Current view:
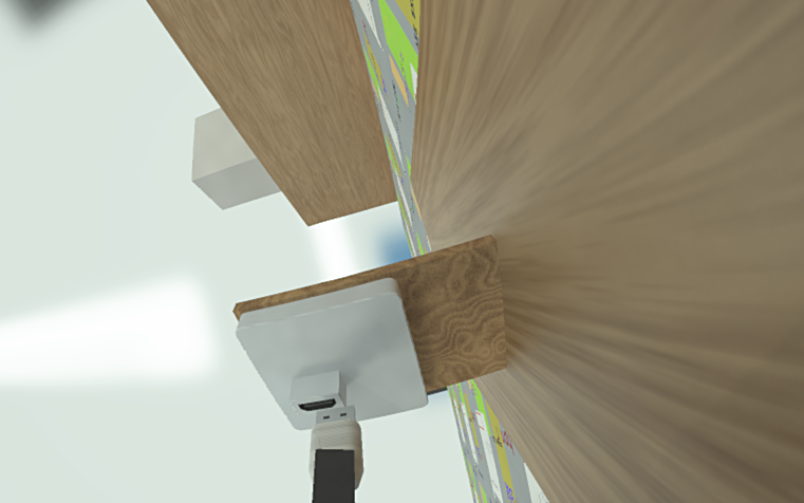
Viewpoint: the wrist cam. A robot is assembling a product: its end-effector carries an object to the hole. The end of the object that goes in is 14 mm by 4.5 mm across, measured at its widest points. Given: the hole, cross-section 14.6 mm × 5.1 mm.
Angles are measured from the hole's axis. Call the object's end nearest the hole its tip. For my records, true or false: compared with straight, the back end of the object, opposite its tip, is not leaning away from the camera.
True
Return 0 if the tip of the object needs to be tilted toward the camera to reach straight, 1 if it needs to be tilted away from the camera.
0
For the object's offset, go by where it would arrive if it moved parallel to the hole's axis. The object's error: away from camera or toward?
Toward the camera.
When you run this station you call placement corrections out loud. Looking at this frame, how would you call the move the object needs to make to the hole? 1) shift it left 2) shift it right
1
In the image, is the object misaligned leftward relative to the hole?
No
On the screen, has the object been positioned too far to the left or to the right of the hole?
It has been positioned too far to the right.
